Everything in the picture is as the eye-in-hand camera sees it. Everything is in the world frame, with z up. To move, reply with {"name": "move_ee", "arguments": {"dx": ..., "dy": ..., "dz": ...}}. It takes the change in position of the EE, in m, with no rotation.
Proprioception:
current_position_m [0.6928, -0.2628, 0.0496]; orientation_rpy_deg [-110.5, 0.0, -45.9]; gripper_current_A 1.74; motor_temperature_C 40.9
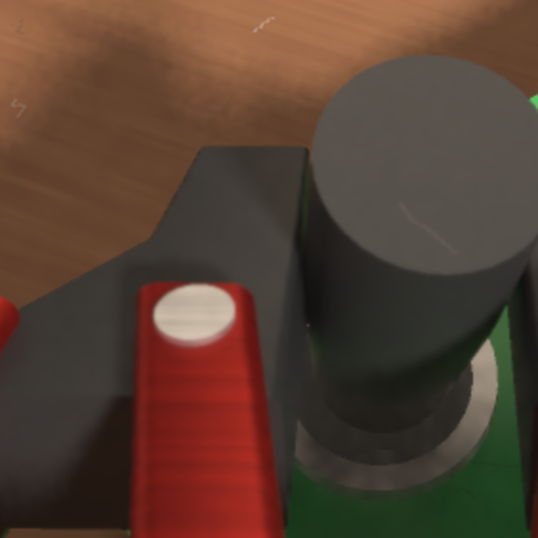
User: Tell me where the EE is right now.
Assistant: [0.6928, -0.2628, 0.0496]
